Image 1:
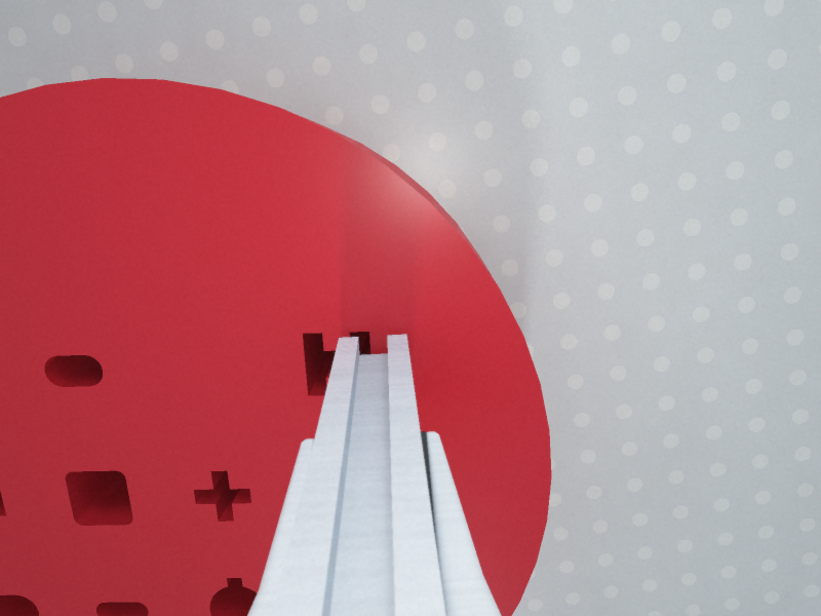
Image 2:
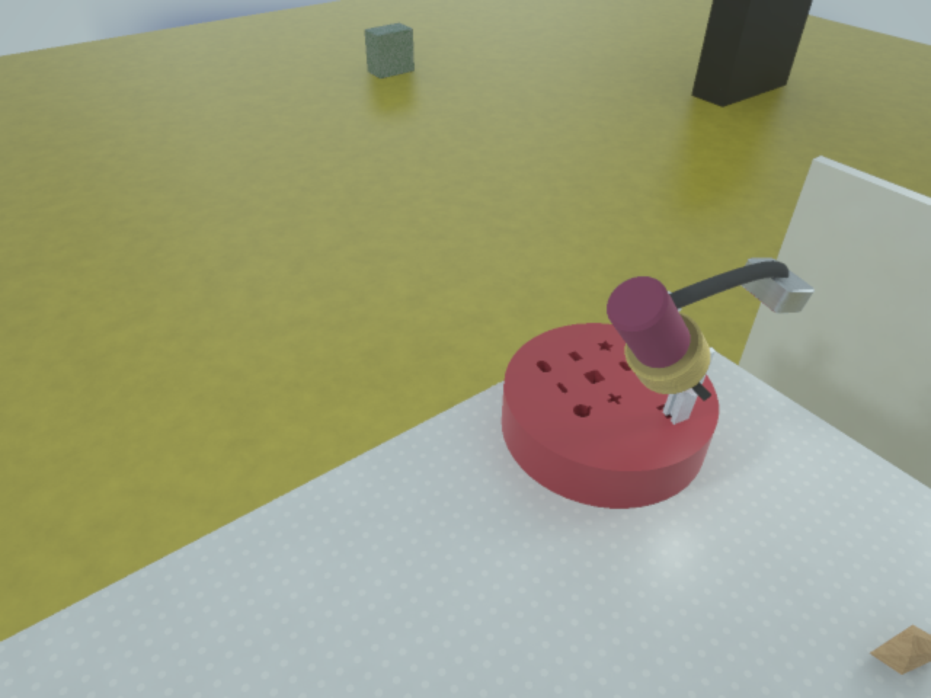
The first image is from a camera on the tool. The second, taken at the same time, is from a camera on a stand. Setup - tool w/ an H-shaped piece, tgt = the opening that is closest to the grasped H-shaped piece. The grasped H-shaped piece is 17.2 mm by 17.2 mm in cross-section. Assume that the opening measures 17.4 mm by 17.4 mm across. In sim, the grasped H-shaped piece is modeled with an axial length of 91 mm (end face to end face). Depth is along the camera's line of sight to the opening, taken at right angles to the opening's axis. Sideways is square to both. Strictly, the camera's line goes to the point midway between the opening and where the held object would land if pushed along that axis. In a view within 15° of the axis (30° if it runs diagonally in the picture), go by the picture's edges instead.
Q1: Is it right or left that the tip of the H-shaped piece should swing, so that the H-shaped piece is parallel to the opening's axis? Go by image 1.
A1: Right

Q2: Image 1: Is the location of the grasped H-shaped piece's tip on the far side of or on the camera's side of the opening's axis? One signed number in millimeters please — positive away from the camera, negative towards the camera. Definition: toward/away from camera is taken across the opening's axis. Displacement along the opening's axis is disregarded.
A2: -3
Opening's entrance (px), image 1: (338, 364)
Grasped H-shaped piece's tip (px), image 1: (374, 367)
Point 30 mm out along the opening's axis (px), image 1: (315, 414)
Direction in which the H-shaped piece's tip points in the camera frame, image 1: [-0.05, -0.27, 0.96]
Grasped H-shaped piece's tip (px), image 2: (675, 415)
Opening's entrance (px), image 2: (668, 410)
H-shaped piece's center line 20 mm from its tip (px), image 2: (680, 401)
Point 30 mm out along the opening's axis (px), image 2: (675, 387)
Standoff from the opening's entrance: 2 mm
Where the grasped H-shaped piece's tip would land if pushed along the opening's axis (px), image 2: (675, 416)
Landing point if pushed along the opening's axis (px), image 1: (375, 364)
